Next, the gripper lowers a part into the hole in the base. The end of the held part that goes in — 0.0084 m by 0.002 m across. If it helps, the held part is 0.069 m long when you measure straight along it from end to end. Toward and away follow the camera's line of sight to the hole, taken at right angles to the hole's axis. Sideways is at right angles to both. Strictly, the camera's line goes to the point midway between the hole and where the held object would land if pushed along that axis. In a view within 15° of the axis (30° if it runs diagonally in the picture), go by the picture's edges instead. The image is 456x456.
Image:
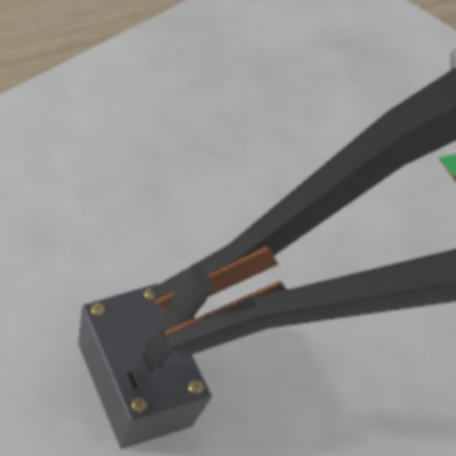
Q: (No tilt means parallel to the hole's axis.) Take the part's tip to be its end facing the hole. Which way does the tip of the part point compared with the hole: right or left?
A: Left
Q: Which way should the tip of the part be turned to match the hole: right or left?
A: Right
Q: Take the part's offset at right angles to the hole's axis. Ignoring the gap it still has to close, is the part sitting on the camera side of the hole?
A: No
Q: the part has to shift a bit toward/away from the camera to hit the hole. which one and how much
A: toward, 7.0 mm
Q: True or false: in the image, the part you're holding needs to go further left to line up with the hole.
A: True
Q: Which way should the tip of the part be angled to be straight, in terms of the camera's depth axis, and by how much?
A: Toward the camera, 2°
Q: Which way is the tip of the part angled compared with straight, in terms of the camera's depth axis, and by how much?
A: Away from the camera, 2°
